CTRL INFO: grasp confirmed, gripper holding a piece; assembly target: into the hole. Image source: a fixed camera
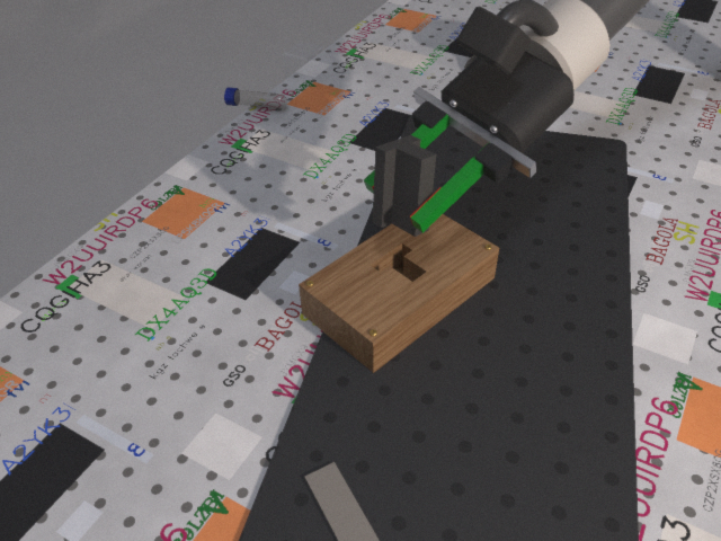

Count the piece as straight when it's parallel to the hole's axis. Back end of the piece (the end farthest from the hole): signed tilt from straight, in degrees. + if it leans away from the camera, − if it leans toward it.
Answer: 9.9°

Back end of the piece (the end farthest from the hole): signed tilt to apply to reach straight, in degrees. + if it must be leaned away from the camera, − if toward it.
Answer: -9.9°

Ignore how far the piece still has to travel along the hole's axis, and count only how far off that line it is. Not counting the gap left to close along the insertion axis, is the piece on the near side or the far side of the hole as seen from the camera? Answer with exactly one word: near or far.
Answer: far

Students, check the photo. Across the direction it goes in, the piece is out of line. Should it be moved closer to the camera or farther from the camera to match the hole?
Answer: Closer

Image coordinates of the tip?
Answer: (405, 224)

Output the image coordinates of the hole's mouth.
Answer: (402, 265)

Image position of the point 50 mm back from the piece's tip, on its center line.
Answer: (410, 152)

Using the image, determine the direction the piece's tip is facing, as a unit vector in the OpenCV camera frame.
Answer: [-0.03, 0.83, 0.56]

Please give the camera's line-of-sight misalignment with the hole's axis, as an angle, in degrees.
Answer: 46.5°

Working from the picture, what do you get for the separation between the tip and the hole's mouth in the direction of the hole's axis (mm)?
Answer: 34.4 mm

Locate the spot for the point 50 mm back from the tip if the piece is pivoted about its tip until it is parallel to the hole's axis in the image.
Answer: (407, 159)

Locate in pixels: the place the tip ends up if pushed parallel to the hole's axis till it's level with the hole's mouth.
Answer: (403, 262)
